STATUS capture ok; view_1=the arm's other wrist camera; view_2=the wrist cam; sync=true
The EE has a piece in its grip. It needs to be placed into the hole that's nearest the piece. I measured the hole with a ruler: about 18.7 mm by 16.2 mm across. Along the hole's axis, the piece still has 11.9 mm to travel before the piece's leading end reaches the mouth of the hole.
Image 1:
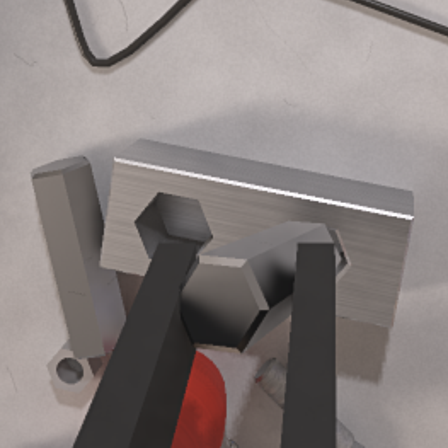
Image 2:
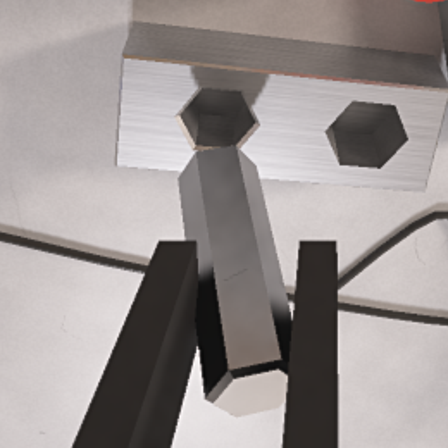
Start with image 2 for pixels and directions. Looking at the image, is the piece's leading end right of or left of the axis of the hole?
Right
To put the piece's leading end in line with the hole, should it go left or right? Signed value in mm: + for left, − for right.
+0.8
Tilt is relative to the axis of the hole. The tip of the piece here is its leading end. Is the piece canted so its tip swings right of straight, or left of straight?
Left
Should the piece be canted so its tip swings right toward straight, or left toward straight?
Right
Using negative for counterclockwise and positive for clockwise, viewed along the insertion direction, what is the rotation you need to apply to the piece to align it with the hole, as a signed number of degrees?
+9.2°
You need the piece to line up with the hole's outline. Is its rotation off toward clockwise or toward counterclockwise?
It's off toward counterclockwise.
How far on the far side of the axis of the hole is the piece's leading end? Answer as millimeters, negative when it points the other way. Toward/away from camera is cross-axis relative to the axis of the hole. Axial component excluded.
+5.8
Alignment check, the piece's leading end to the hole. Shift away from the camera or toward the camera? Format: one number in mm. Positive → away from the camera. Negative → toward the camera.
-5.8
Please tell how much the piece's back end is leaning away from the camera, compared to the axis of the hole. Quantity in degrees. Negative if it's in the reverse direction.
+12.6
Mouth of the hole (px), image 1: (312, 257)
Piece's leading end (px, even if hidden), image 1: (306, 254)
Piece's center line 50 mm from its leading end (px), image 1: (228, 299)
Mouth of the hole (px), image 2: (217, 121)
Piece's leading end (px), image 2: (217, 168)
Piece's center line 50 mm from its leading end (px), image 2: (252, 368)
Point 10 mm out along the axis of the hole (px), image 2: (215, 142)
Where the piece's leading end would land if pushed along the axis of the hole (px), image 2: (219, 141)
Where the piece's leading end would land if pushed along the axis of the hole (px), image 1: (312, 236)
